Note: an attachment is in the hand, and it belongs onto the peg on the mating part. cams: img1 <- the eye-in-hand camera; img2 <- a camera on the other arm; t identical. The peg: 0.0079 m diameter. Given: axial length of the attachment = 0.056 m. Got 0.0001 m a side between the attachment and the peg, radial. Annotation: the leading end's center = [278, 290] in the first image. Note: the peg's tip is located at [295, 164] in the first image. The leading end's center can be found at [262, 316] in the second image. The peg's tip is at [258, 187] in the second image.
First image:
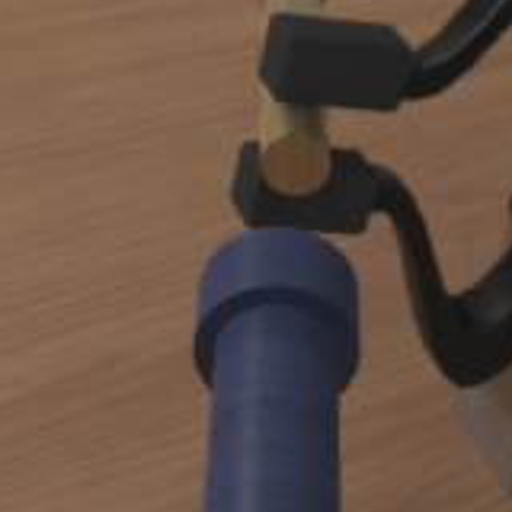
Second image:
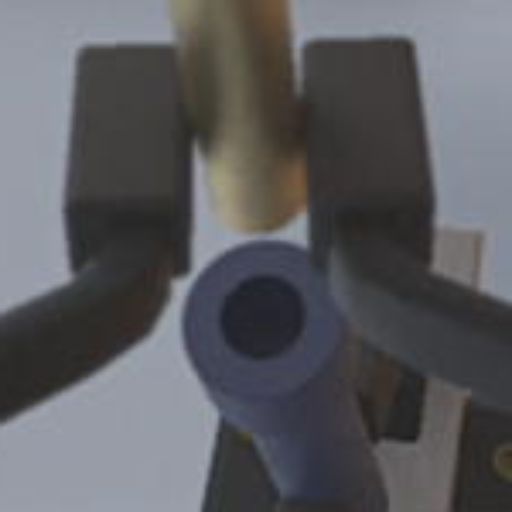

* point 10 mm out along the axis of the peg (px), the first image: [296, 207]
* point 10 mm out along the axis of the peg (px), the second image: [266, 243]
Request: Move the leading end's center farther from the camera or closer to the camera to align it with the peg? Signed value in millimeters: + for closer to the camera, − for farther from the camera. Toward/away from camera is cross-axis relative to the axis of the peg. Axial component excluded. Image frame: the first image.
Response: -2
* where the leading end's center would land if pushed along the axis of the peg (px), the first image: [278, 147]
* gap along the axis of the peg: 30 mm
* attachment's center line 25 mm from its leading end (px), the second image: [302, 412]
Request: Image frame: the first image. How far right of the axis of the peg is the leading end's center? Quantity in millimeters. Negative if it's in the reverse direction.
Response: -2
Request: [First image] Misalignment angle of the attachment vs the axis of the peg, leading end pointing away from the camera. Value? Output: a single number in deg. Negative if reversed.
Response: -5
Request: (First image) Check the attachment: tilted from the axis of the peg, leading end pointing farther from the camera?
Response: no
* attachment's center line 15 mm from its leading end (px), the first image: [275, 392]
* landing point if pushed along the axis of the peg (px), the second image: [235, 161]
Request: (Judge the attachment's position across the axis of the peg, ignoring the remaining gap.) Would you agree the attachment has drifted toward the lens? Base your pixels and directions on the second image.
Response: No
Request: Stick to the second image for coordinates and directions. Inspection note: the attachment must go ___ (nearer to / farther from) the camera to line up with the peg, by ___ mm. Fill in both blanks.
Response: Nearer to, 3 mm
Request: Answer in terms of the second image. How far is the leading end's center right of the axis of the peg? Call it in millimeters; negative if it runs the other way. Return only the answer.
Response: -1
